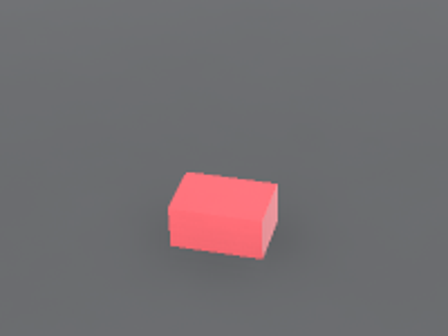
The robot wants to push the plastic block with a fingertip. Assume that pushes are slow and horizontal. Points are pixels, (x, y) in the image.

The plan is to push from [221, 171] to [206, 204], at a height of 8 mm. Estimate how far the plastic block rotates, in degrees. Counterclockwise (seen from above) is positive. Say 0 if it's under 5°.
20

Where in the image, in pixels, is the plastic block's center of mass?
[224, 214]

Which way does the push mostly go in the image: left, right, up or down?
down
